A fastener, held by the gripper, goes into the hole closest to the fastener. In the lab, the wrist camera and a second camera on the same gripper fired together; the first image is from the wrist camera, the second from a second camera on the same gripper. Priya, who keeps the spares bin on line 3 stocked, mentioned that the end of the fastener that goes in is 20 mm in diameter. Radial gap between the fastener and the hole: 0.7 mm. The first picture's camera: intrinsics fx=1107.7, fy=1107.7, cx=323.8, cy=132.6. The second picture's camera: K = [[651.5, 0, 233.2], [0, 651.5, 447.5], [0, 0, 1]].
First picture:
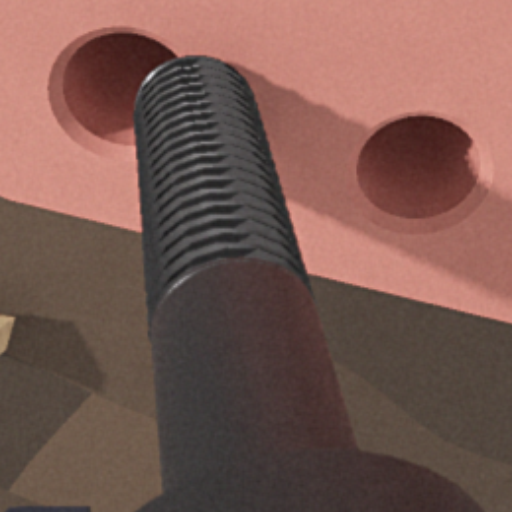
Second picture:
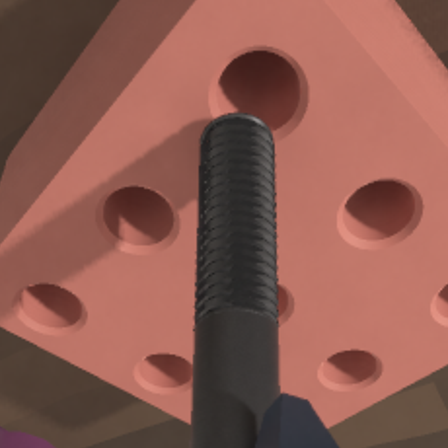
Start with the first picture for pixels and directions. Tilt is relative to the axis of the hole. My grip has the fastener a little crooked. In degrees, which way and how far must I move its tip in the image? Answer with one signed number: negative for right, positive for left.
-8°
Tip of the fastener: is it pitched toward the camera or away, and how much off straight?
Away, 6°
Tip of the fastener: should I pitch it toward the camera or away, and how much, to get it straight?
Toward, 6°
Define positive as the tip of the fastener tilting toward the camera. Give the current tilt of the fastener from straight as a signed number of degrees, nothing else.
-6
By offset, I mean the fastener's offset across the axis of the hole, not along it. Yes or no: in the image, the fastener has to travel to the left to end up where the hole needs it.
Yes
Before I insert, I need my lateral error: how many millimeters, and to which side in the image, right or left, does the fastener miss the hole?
11.1 mm, right
